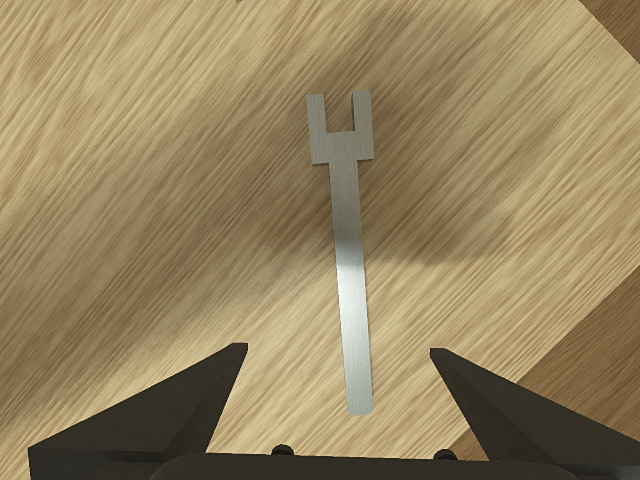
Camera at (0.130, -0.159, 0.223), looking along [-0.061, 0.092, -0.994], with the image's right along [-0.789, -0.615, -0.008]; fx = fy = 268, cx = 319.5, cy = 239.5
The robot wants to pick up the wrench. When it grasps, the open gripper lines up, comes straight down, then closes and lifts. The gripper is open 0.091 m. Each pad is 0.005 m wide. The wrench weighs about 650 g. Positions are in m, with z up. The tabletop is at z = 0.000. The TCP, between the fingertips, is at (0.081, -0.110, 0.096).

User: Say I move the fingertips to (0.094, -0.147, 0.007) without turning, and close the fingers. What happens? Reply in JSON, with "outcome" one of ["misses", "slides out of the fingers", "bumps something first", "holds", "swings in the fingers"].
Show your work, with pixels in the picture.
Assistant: Open fingertips: (291, 248) and (403, 251)
Their height above the table: 0.007 m
Way in: clear.
The fingers overlap it by 0.006 m from their tips.
Width at the pads: 0.022 m
Once gripped, the pads press on it about 5° from head-on.
Weight: about 650 g
Center of mass: (348, 248), 0.001 m horizontally from the middle of where it's gripped
The pads can hold that.
Answer: {"outcome": "holds"}

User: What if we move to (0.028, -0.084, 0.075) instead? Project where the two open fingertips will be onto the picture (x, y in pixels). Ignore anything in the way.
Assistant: (303, 413) and (455, 417)
